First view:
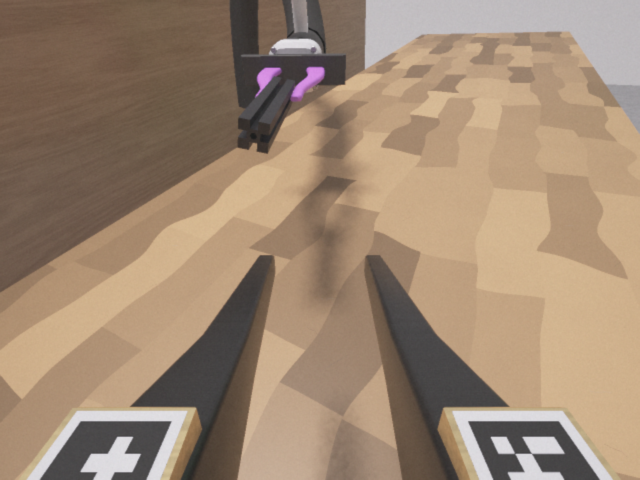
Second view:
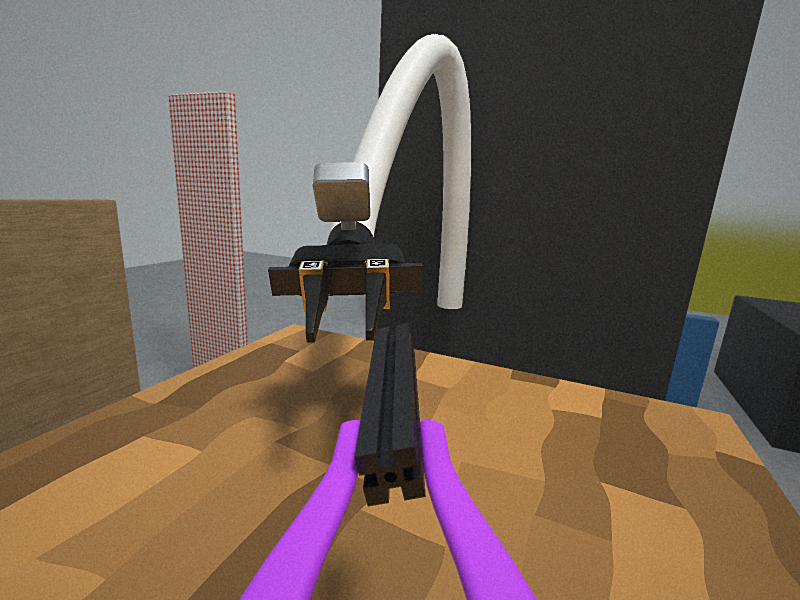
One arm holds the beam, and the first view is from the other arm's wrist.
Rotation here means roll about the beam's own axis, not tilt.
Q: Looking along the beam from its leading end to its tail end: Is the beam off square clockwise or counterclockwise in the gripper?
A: Clockwise
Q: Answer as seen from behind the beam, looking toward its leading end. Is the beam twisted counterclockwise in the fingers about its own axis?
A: Yes
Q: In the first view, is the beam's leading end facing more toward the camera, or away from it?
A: Toward
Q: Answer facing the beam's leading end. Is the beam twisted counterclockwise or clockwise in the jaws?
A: Clockwise
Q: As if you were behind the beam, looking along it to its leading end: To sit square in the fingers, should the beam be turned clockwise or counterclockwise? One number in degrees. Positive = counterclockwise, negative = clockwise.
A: -12
